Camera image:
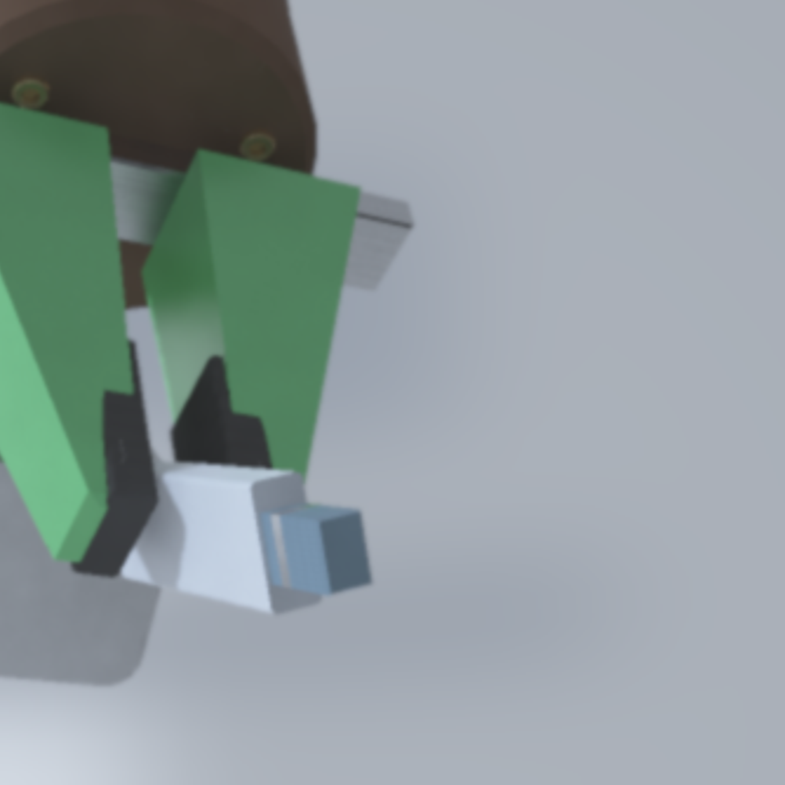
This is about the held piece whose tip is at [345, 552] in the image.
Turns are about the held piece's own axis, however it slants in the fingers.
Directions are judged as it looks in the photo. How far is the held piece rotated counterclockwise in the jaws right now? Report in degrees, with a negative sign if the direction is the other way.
20
